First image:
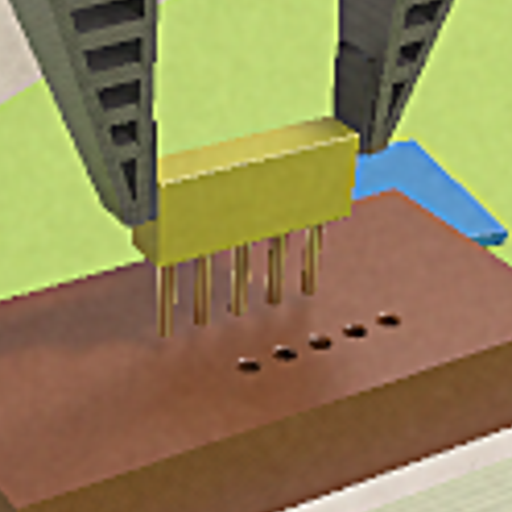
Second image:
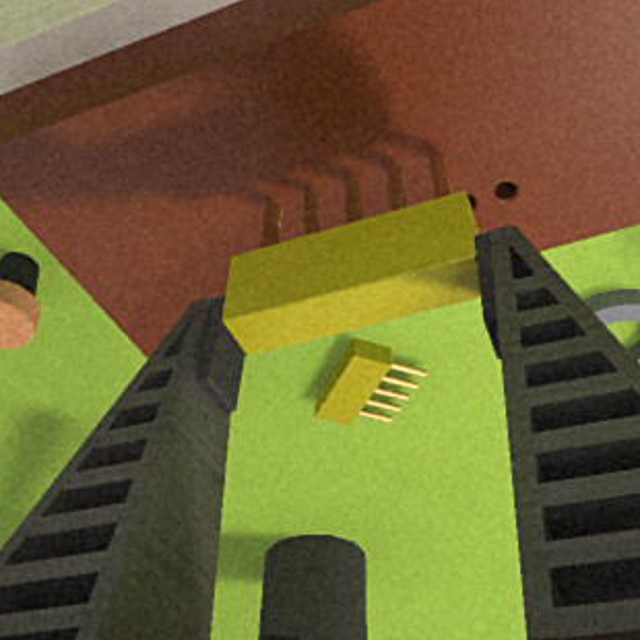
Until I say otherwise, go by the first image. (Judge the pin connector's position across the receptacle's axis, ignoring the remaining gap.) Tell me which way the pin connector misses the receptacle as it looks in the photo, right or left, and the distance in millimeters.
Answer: Left, 16 millimeters
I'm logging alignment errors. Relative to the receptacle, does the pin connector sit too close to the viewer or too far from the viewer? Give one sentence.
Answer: It sits too far from the viewer.
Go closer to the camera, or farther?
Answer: Closer.
